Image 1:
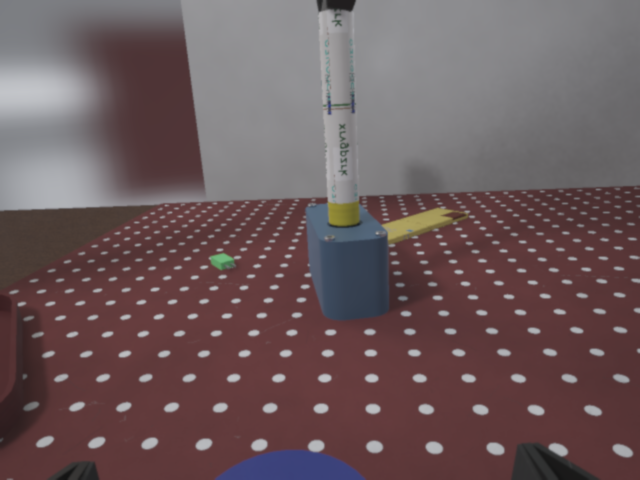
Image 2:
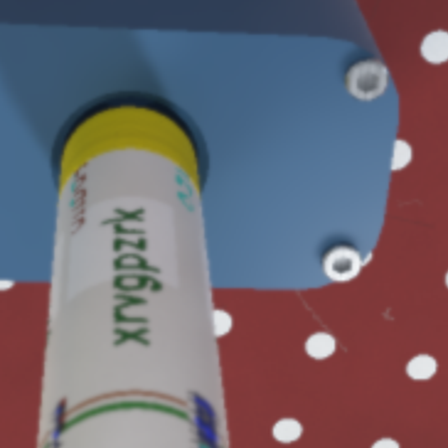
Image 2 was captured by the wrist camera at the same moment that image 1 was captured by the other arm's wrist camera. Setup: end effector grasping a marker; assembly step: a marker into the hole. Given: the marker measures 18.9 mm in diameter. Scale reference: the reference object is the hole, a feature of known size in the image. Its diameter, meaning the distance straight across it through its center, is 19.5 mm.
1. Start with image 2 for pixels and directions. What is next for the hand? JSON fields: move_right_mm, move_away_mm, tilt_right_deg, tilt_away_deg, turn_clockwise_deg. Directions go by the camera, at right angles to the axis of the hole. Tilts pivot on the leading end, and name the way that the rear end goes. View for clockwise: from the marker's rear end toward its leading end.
{"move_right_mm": 0.1, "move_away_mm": -0.2, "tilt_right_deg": 0, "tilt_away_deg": 0, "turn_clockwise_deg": 0}
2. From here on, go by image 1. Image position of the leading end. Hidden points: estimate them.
[344, 222]
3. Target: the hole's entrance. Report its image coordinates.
[344, 223]
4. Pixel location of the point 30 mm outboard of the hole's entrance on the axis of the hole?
[342, 174]
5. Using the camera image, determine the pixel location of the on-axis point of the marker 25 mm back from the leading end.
[342, 182]
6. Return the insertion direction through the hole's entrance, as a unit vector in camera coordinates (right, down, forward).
[0.06, 0.95, 0.30]
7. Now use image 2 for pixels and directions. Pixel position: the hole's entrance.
[130, 164]
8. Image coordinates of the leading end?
[129, 166]
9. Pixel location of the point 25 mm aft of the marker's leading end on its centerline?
[130, 253]
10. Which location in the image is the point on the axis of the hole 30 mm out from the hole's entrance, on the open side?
[131, 271]
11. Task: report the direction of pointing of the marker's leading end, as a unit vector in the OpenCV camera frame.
[-0.03, -0.50, 0.86]
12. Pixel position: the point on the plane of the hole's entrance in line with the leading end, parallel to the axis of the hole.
[129, 165]
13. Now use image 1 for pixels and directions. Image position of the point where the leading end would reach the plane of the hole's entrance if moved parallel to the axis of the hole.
[344, 223]
